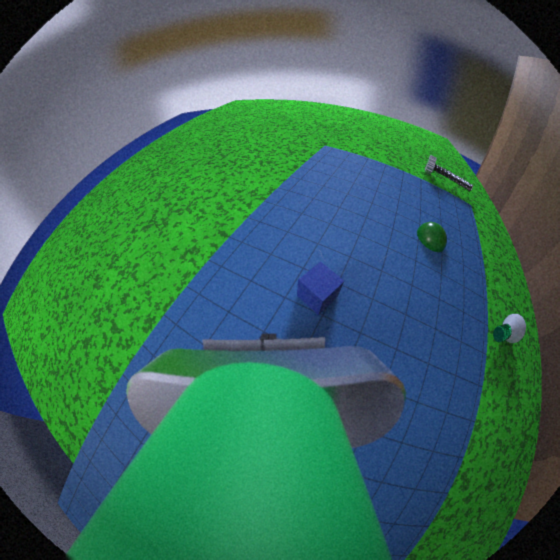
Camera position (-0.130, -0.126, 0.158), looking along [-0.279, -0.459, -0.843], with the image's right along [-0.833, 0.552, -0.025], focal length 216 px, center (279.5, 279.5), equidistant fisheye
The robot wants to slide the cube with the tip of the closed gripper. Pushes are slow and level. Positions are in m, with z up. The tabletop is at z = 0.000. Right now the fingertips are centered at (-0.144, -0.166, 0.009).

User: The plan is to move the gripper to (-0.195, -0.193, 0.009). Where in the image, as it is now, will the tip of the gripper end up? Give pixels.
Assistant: (305, 282)

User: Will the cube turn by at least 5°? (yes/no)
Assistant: yes

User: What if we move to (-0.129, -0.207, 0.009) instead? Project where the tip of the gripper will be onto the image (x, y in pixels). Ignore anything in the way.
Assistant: (224, 311)

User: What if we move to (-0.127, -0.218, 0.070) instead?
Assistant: (188, 253)

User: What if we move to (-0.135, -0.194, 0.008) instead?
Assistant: (240, 320)

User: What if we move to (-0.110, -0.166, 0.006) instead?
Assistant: (230, 369)

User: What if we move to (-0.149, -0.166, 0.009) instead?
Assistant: (275, 340)
